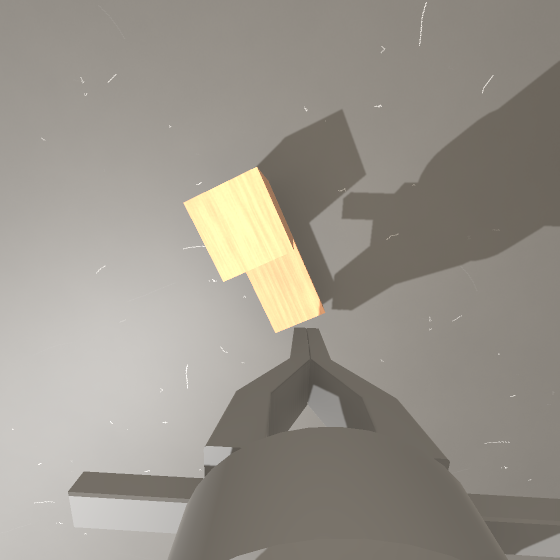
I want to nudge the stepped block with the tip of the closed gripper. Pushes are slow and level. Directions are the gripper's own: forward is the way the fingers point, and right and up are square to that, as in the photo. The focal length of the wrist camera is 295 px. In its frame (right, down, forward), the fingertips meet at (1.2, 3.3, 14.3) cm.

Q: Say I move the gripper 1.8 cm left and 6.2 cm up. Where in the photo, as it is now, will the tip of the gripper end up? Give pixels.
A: (271, 216)

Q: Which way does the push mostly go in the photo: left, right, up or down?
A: up

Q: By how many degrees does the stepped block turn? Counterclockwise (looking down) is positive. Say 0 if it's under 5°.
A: 17

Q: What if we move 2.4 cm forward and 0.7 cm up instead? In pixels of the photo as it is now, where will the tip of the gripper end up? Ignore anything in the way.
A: (303, 316)

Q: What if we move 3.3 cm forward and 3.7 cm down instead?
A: (298, 378)

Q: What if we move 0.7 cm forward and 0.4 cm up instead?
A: (305, 333)

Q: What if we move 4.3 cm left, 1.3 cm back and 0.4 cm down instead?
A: (210, 364)

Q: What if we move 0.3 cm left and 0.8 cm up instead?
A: (299, 332)

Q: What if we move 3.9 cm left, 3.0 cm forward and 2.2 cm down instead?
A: (236, 355)
